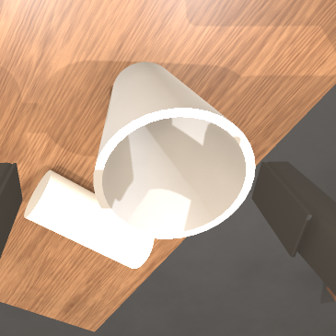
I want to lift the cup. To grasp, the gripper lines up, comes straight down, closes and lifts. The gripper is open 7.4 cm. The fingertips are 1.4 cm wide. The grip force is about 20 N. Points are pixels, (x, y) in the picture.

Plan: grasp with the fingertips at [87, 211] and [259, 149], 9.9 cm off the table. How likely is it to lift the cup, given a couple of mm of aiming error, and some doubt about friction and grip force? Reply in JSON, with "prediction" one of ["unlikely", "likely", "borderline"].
{"prediction": "borderline"}
